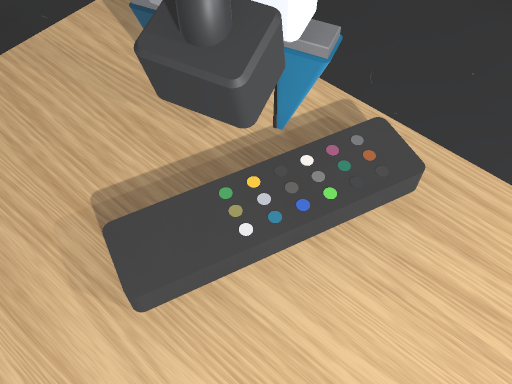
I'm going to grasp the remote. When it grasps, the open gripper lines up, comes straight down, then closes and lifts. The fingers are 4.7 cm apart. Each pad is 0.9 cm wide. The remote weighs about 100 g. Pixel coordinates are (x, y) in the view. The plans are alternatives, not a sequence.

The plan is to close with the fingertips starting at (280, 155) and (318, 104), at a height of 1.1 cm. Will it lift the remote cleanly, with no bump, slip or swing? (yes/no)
no

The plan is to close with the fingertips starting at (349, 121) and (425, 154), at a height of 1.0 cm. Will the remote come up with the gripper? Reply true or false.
false
